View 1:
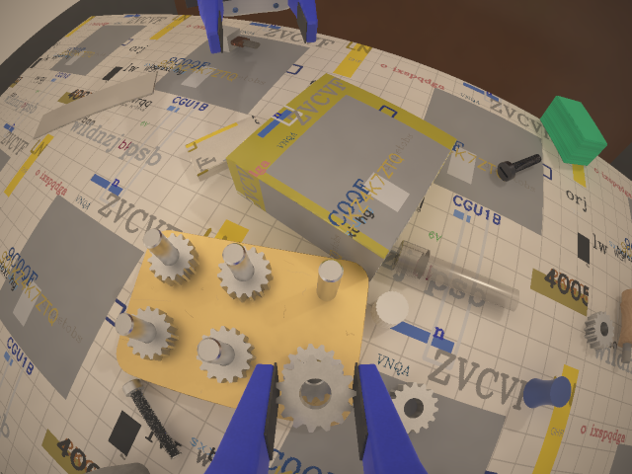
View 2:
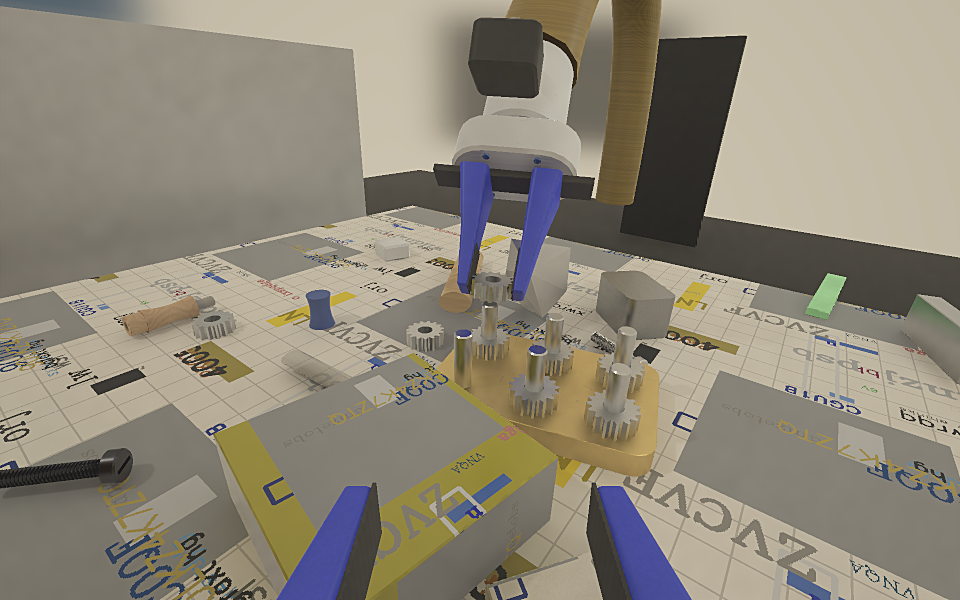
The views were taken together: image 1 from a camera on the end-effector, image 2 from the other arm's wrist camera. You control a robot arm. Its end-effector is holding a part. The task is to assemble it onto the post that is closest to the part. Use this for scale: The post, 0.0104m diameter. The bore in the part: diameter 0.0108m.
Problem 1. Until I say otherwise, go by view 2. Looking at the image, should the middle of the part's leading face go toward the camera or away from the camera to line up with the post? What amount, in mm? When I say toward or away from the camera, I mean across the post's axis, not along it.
Toward, 7 mm

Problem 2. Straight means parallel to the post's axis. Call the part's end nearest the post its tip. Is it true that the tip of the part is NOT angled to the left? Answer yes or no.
no
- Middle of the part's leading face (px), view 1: (315, 391)
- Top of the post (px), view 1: (314, 372)
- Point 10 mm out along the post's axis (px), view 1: (314, 371)
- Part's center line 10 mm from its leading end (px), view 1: (315, 393)
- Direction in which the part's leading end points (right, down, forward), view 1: [0.02, 0.41, 0.91]
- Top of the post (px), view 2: (490, 303)
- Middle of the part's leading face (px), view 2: (491, 294)
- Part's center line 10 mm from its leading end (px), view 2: (492, 280)
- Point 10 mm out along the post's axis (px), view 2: (490, 288)
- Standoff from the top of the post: 3 mm
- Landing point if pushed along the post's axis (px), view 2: (491, 298)
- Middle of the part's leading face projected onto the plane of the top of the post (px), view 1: (315, 391)

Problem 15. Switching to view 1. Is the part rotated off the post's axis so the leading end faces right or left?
Right

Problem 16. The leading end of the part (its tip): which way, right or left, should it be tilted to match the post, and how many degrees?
Left, 2.5°

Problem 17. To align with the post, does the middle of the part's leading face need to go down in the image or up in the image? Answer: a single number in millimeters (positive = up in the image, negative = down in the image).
8

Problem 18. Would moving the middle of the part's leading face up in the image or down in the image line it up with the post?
Up
